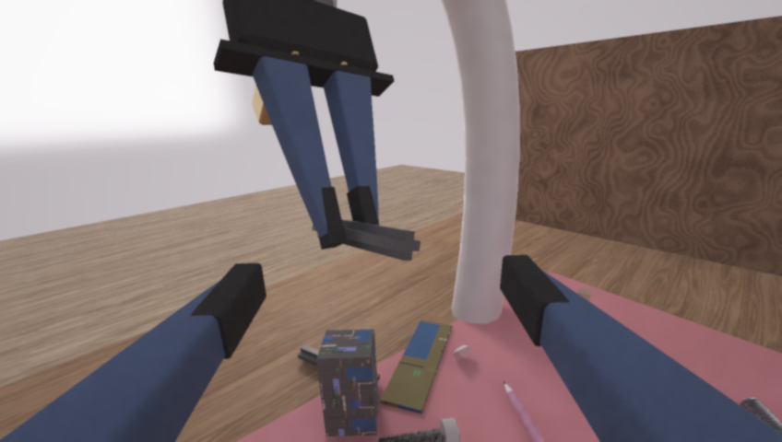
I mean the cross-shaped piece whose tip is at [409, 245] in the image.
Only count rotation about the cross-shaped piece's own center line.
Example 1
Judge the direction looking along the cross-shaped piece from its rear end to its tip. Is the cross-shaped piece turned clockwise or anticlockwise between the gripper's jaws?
anticlockwise

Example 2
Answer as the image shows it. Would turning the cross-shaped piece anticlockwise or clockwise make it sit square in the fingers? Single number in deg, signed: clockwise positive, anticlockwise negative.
-9

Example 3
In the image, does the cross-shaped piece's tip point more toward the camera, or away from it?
toward
